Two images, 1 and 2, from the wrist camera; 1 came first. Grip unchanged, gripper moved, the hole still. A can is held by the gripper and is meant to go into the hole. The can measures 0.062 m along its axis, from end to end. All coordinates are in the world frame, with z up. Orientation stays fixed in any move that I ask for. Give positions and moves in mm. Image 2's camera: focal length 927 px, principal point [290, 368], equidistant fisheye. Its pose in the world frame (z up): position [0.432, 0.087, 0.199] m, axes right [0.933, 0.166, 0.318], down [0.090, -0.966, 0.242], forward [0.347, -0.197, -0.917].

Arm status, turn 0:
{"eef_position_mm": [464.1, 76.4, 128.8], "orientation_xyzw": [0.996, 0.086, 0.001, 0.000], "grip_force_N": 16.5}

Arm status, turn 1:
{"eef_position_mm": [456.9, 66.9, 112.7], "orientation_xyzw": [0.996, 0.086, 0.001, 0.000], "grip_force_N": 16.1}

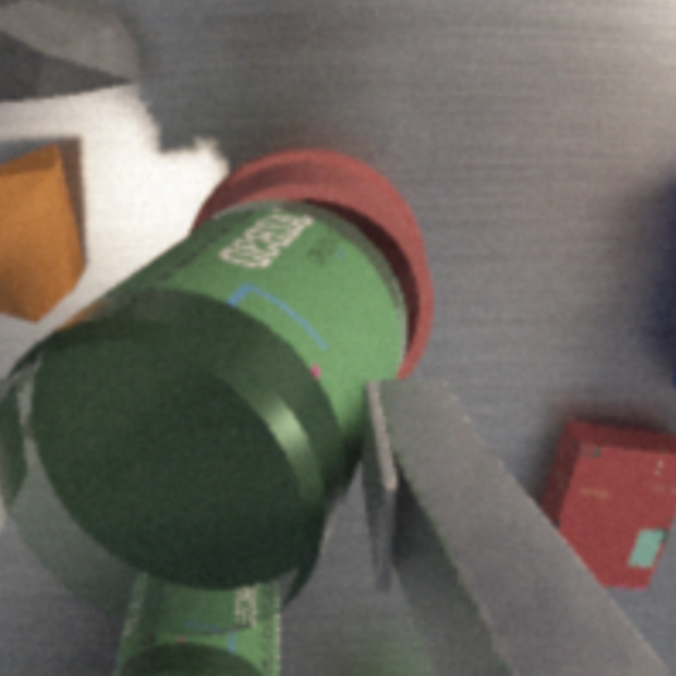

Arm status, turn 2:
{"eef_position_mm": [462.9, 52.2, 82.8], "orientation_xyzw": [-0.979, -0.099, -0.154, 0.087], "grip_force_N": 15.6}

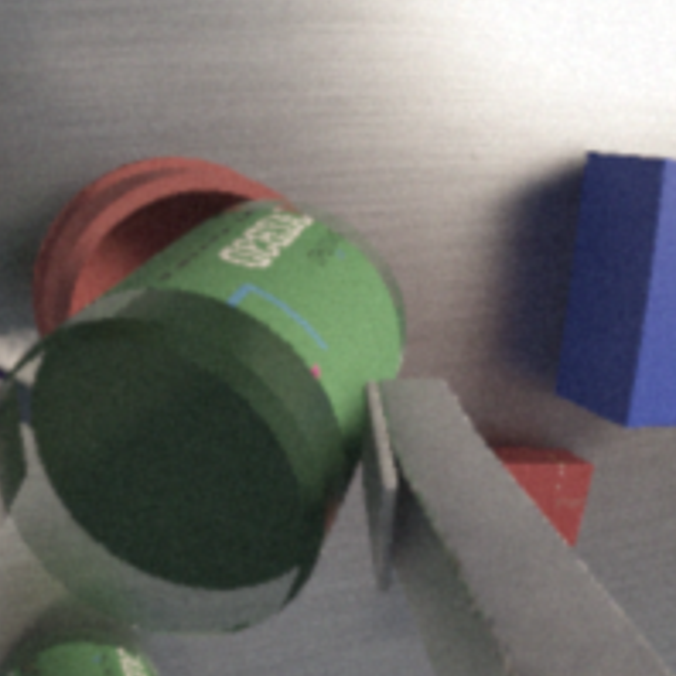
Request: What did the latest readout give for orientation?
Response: [-0.979, -0.099, -0.154, 0.087]

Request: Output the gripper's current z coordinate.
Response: 82.8 mm

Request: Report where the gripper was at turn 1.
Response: [456.9, 66.9, 112.7]
